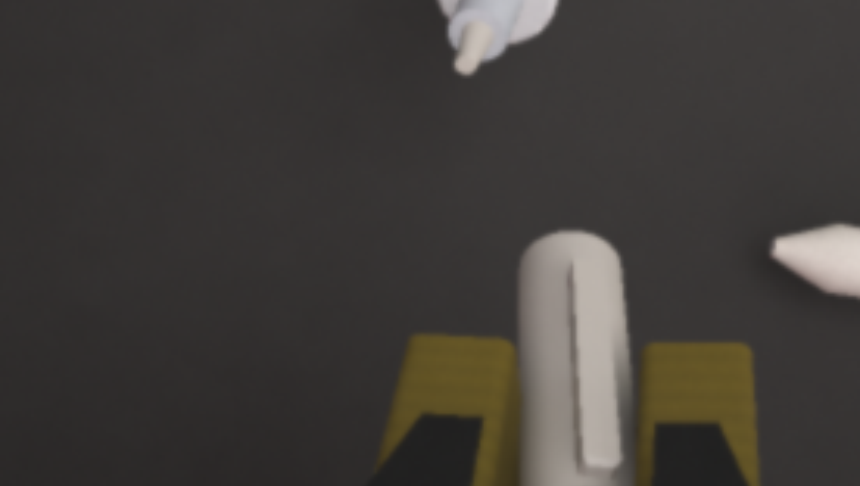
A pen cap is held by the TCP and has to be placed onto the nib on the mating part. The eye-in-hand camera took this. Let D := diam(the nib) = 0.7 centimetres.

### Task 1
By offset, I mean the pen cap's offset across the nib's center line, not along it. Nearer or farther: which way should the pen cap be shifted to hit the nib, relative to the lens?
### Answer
Nearer
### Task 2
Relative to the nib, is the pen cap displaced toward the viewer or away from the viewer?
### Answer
Away from the viewer
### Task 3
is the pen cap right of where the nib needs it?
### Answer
yes
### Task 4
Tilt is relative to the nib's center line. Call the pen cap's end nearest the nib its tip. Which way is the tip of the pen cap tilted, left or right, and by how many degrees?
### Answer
Left, 9 degrees
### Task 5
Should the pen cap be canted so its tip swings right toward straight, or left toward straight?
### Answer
Right
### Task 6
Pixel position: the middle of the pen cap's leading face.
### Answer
(570, 267)
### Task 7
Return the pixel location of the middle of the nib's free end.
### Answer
(465, 65)
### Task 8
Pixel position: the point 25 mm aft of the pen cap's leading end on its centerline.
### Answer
(578, 450)
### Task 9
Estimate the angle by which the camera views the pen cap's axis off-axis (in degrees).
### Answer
41 deg
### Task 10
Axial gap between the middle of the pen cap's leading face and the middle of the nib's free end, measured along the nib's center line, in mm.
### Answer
7 mm
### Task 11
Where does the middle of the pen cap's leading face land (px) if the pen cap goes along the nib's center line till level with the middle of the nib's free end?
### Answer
(579, 223)
